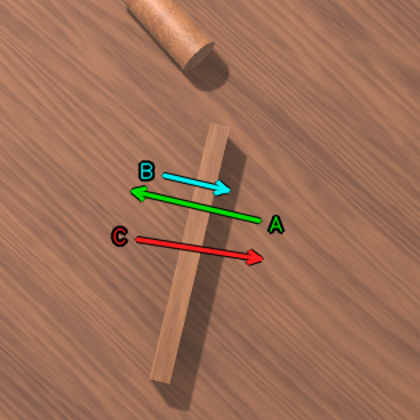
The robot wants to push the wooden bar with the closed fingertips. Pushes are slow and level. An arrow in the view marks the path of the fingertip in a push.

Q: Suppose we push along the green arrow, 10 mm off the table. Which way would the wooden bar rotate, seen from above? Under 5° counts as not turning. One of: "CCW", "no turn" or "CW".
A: CCW
